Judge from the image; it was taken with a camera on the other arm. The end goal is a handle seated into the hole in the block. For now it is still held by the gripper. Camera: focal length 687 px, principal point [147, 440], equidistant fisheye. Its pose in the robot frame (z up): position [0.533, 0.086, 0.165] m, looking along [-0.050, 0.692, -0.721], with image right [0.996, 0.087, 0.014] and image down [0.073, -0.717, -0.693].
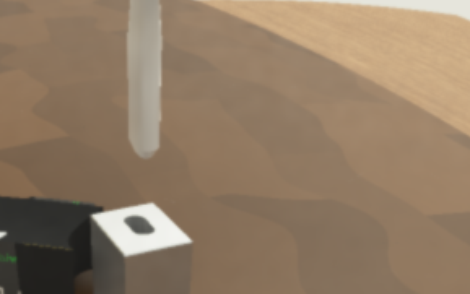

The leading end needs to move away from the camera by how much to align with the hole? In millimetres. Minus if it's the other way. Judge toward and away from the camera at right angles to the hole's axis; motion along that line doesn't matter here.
3.1
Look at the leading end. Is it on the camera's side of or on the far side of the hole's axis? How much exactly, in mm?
camera's side, 3.1 mm
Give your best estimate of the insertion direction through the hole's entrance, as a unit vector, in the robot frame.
[0.00, 0.00, -1.00]
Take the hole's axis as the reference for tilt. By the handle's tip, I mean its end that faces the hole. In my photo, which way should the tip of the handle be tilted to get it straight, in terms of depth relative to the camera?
Toward the camera
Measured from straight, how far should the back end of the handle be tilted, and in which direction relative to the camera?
4°, away from the camera
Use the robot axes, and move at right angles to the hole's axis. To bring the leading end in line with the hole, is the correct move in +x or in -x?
-x
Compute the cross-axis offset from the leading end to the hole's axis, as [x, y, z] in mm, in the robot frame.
[-1.5, 2.9, 0.0]
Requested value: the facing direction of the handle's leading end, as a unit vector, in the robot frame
[0.00, 0.08, -1.00]
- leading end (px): [143, 152]
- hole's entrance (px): [139, 224]
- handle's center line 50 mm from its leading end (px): [144, 13]
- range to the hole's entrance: 25.5 cm
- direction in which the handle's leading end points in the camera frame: [-0.01, 0.64, 0.77]
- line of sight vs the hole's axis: 62°
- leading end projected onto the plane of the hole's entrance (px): [142, 228]
